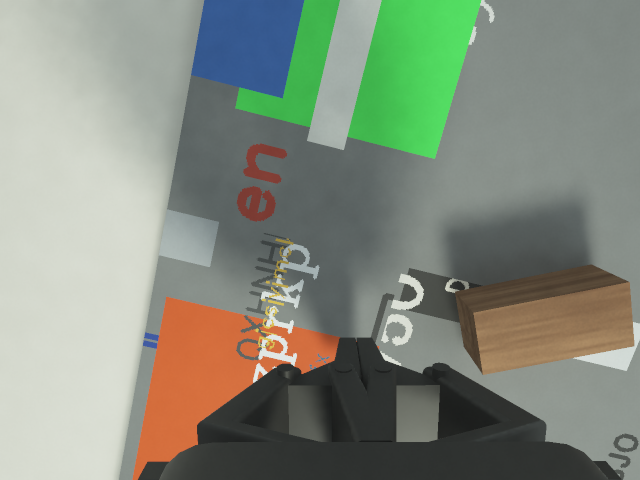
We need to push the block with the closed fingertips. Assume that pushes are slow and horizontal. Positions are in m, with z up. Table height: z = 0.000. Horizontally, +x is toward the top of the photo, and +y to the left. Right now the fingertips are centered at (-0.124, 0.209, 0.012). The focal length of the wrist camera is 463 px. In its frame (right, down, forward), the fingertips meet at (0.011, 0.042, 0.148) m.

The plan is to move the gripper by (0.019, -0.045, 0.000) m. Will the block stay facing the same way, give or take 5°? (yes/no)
no

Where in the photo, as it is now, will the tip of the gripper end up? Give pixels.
(502, 313)

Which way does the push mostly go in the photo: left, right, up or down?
right

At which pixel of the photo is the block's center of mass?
(539, 317)

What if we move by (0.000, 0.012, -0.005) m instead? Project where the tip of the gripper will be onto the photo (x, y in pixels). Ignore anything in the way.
(318, 363)

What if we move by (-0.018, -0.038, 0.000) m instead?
(471, 421)

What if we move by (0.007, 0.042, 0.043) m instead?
(182, 435)
